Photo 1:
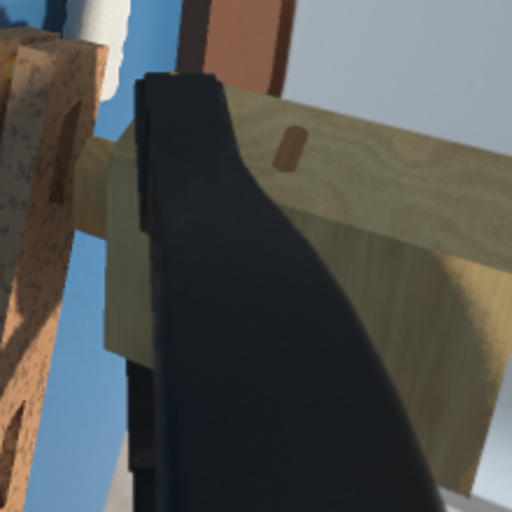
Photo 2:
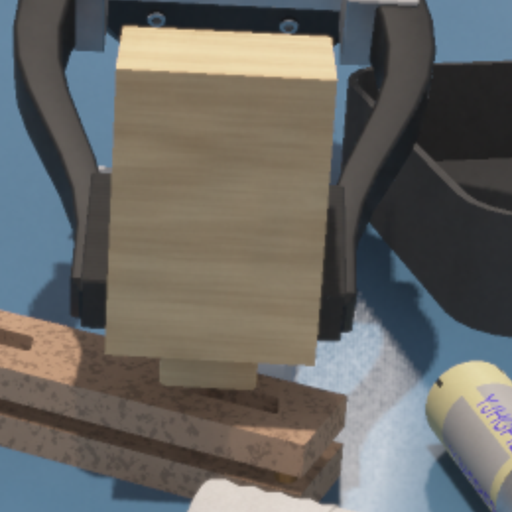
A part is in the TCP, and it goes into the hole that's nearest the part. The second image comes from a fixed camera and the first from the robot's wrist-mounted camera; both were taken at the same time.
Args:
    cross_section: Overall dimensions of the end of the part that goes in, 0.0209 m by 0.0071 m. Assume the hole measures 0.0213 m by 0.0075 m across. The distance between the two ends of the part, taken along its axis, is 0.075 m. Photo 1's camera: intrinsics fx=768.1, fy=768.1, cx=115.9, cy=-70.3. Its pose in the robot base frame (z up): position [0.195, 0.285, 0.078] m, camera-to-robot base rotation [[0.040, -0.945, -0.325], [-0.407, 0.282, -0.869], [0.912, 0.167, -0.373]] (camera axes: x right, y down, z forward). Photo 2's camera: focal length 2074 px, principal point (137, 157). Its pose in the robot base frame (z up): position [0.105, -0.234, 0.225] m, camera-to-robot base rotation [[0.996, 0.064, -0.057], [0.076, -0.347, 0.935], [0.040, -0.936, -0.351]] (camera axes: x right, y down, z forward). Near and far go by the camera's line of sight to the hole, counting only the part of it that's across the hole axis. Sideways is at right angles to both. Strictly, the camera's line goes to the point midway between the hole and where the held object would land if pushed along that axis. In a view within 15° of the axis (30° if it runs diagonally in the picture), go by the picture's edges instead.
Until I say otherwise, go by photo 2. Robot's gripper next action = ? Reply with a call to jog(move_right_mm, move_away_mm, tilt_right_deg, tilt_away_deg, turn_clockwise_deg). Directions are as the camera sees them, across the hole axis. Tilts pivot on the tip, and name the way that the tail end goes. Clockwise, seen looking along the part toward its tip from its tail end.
jog(6.8, 0.8, 0, 0, 23)
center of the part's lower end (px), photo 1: (81, 187)
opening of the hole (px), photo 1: (64, 155)
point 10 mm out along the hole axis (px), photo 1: (110, 169)
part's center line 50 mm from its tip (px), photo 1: (340, 271)
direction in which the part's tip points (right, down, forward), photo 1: [-0.91, -0.17, 0.37]
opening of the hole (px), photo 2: (238, 395)
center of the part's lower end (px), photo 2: (207, 380)
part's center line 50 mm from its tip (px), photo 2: (220, 164)
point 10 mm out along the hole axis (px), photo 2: (240, 354)
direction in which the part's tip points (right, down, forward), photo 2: [-0.04, 0.94, 0.35]
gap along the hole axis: 3.5 mm
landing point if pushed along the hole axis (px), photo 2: (206, 395)
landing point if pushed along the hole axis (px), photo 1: (65, 181)
